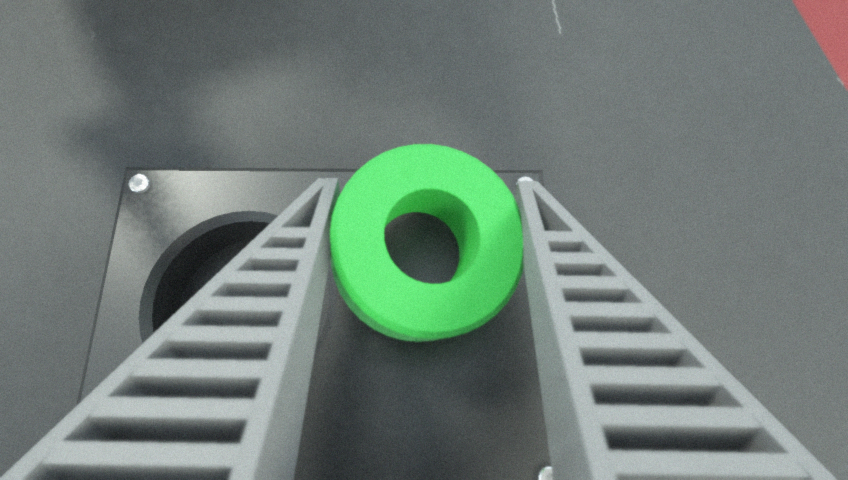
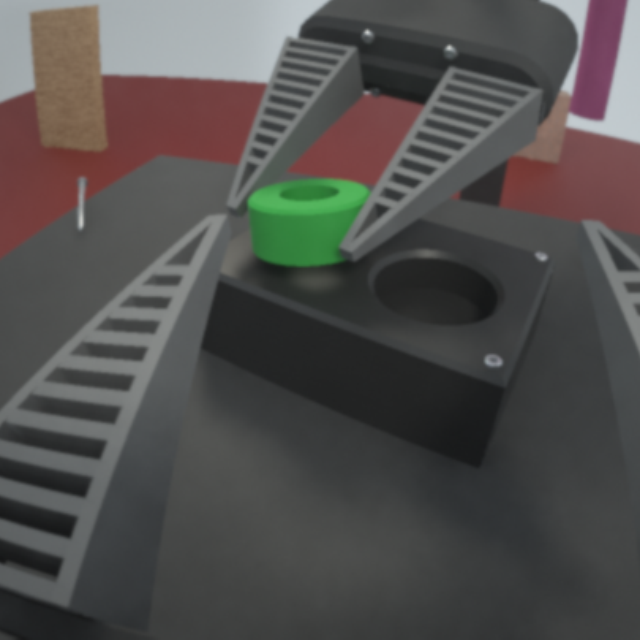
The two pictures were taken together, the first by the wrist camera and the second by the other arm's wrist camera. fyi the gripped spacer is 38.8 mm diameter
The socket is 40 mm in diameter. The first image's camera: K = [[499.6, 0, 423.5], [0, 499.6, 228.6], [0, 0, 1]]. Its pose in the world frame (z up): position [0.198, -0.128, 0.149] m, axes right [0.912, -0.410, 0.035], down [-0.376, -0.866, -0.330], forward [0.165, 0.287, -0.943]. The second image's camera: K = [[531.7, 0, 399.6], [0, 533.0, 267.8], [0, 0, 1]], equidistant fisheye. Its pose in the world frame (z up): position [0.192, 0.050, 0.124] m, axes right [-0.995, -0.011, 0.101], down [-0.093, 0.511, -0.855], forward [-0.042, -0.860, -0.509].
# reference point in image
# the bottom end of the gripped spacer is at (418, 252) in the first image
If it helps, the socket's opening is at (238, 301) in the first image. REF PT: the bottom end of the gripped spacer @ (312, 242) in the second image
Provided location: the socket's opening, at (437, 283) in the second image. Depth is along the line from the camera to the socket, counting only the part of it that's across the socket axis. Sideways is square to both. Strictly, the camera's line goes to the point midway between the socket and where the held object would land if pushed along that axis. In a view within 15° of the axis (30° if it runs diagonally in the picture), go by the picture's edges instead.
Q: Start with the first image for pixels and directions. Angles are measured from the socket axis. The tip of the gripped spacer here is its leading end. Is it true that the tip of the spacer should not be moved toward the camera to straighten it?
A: No
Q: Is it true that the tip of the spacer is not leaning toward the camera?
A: Yes
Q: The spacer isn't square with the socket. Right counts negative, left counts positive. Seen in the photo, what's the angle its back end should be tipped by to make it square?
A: 4°
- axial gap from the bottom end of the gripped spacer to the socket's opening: 6.5 mm
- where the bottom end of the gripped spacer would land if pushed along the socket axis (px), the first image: (417, 260)
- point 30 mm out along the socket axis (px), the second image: (451, 196)
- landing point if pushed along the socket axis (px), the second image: (311, 259)
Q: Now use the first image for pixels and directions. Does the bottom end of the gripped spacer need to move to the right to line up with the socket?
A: no
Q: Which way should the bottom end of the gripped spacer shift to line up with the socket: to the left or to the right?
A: left
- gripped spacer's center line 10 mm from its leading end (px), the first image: (426, 242)
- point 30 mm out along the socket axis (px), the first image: (183, 266)
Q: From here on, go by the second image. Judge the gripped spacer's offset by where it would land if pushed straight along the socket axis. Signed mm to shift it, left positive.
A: -40.9 mm
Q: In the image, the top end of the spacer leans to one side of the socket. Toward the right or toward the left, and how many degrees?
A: Toward the left, 6°
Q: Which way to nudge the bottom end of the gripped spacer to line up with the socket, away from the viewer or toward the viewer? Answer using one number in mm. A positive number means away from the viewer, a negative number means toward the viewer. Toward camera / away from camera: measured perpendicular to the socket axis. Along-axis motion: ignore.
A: -7.9
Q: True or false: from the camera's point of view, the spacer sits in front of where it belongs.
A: False
